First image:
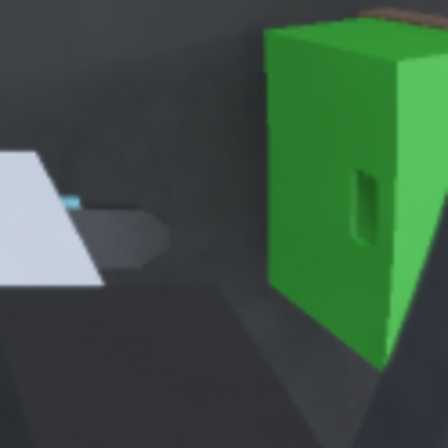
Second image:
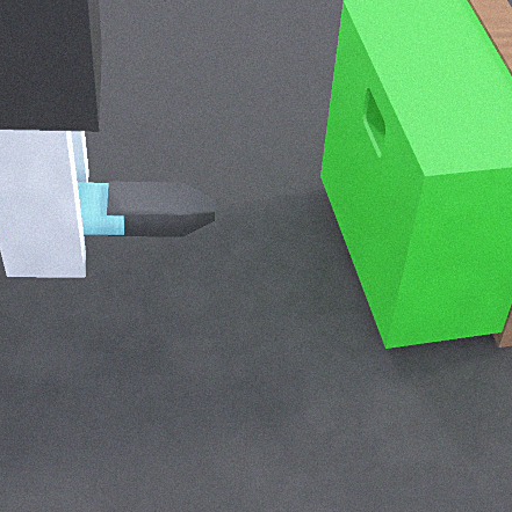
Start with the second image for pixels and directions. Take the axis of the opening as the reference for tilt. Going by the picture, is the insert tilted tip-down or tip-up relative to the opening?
tip-down
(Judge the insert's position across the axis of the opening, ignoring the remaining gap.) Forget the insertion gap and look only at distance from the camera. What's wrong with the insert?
Too far from the camera.
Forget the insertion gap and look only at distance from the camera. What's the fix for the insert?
Move it toward the camera.
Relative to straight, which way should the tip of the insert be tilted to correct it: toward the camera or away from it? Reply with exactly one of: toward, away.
away
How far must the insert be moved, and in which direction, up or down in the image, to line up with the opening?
13 mm up
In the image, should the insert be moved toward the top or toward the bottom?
Top
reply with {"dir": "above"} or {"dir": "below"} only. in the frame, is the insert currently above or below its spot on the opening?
{"dir": "below"}
